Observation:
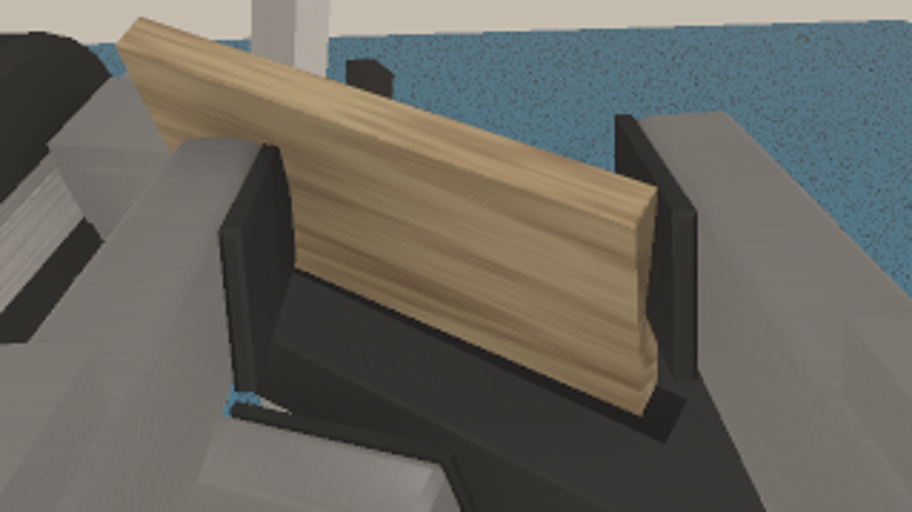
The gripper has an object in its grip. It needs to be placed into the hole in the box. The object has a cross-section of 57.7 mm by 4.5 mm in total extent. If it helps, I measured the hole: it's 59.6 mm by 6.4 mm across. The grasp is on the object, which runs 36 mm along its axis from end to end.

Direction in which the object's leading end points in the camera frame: [0.22, 0.63, 0.75]

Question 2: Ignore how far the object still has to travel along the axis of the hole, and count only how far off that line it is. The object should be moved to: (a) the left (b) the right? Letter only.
b

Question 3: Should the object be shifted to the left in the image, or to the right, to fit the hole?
It should be shifted to the right.
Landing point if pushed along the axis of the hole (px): (415, 318)
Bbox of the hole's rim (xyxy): [228, 210, 688, 444]

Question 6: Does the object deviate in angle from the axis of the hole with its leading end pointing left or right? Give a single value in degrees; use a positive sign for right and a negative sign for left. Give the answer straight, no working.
5

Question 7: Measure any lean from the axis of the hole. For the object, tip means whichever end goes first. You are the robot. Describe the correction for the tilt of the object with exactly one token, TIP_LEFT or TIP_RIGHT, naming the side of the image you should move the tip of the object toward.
TIP_LEFT
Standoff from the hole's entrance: 3.7 mm
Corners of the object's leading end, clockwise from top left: (230, 204), (657, 381), (640, 417), (210, 230)

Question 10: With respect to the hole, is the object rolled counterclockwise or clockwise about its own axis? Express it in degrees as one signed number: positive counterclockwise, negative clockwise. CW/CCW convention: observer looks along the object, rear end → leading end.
1

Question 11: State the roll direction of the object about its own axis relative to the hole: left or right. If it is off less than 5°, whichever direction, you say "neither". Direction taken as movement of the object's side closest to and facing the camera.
neither

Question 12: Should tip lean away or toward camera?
toward

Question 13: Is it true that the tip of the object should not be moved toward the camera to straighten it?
No
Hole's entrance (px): (436, 313)
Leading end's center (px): (412, 298)

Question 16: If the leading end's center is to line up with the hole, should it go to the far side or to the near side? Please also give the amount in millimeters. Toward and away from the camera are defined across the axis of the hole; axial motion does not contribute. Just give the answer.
Far side, 0.5 mm

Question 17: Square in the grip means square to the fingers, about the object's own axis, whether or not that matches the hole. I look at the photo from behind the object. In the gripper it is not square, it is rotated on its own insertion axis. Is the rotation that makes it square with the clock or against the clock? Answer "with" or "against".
against

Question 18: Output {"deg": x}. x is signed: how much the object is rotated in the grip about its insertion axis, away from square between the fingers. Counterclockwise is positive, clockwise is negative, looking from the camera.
{"deg": -30}
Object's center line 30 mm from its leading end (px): (364, 143)
